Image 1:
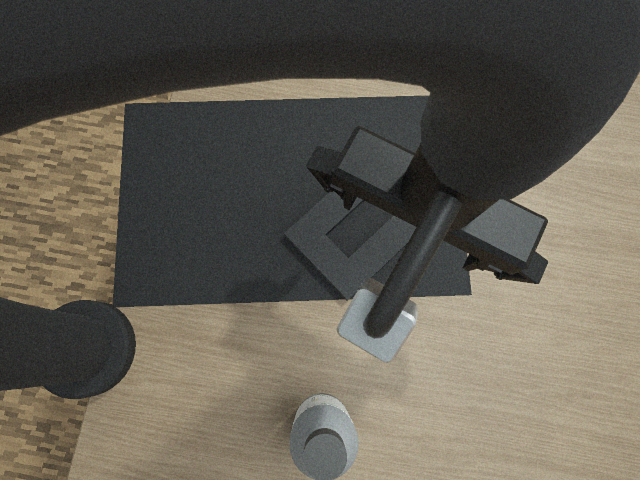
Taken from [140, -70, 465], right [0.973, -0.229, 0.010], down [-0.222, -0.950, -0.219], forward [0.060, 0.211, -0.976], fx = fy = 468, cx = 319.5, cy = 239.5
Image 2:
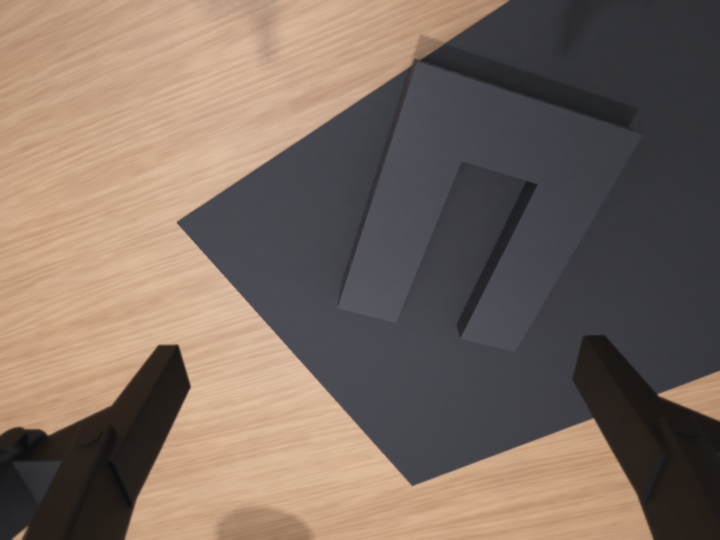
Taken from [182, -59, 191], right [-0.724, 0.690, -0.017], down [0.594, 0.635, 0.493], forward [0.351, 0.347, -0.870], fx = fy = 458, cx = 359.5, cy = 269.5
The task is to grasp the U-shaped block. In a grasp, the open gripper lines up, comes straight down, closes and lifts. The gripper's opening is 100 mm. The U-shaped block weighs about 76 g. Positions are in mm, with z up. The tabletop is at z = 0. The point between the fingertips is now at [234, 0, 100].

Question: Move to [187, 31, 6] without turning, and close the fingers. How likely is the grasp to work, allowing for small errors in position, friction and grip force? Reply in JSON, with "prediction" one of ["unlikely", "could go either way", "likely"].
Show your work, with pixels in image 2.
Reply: Open fingertips: [388, 200] and [627, 192]
Their height above the table: 6 mm
Way in: a finger hits the U-shaped block at [376, 221].
Answer: {"prediction": "unlikely"}

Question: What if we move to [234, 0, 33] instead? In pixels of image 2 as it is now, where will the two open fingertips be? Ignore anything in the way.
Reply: [246, 248] and [506, 241]

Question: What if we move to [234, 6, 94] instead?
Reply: [211, 362] and [579, 354]

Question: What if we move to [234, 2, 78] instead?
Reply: [220, 320] and [554, 312]

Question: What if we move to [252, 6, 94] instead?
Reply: [174, 395] and [524, 389]
